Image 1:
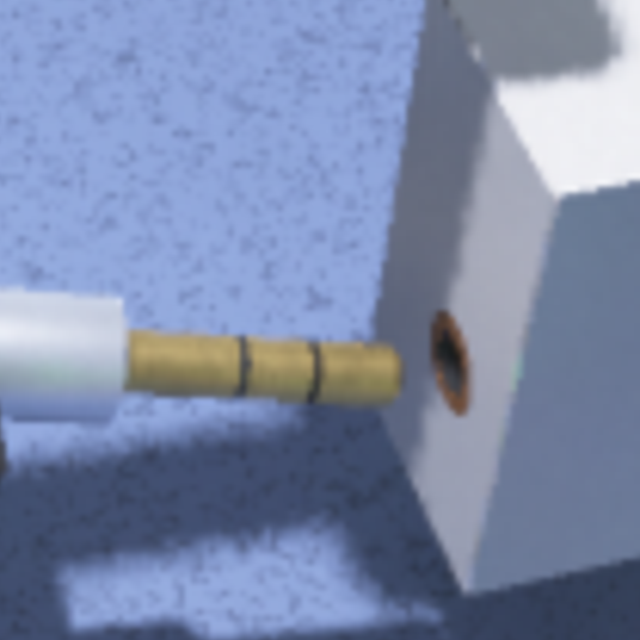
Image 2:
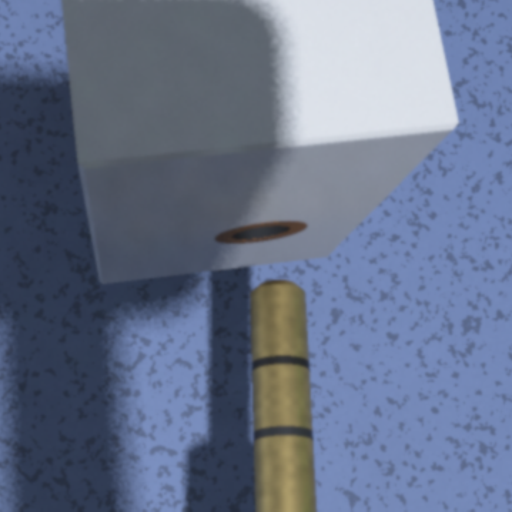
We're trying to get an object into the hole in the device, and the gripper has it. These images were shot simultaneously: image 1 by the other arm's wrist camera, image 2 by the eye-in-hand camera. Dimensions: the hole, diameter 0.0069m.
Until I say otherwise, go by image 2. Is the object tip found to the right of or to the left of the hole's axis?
right
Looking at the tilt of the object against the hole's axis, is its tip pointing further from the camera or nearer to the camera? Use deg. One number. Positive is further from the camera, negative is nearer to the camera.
12
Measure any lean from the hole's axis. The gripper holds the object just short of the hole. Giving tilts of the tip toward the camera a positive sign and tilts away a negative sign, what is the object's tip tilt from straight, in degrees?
-12°
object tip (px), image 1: [395, 376]
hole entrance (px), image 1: [450, 363]
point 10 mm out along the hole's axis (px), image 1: [359, 381]
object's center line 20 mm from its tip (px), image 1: [207, 366]
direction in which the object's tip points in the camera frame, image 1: [0.95, 0.03, 0.30]
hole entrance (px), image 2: [260, 232]
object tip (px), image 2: [277, 286]
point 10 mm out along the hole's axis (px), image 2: [273, 318]
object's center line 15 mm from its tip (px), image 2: [282, 418]
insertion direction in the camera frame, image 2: [-0.13, -0.95, 0.27]
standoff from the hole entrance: 6.6 mm
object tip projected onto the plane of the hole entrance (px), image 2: [269, 230]
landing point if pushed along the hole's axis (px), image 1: [454, 364]
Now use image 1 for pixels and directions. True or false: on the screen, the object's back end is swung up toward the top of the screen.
True
